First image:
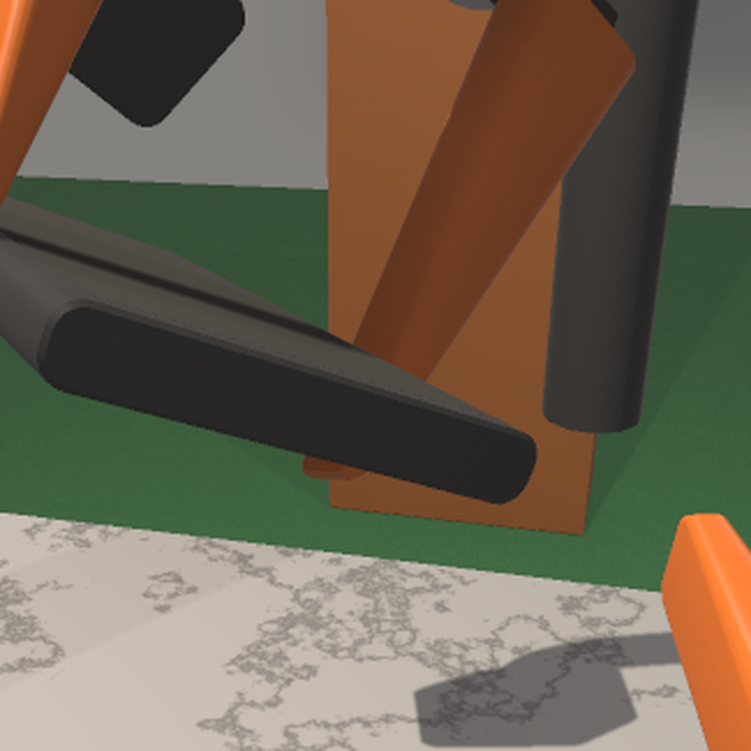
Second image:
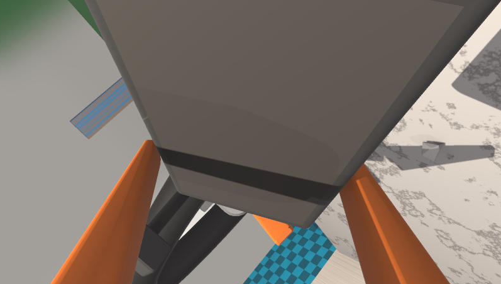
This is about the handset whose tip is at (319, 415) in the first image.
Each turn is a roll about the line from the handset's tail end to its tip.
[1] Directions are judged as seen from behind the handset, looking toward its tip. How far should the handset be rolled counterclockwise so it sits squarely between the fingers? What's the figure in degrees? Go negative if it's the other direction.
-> 16

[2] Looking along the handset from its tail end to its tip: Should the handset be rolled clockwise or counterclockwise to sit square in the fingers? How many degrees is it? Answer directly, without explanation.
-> Counterclockwise, 16°

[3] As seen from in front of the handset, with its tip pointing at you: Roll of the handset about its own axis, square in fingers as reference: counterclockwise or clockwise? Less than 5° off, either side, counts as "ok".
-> Counterclockwise

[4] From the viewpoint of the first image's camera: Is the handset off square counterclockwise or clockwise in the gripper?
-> Counterclockwise
